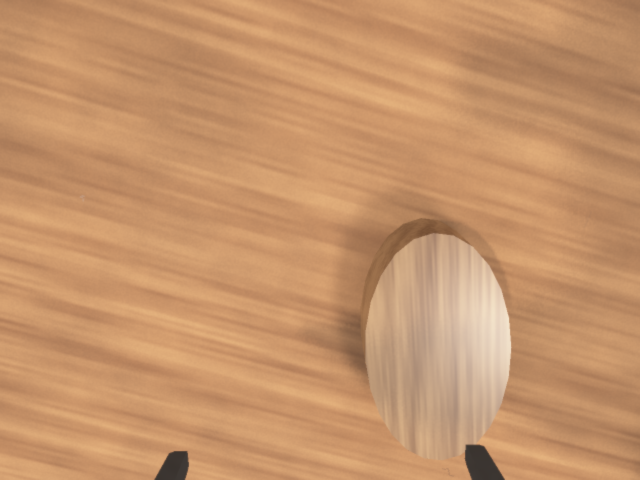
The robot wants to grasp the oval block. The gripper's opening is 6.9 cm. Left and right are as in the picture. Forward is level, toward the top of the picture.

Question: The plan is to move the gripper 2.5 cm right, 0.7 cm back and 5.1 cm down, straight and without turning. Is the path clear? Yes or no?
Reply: Yes

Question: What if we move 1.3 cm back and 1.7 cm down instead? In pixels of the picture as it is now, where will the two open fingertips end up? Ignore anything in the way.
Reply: (205, 457) and (445, 451)

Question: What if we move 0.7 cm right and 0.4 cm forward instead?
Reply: (216, 445) and (495, 439)

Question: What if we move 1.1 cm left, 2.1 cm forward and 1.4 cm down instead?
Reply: (152, 356) and (413, 350)
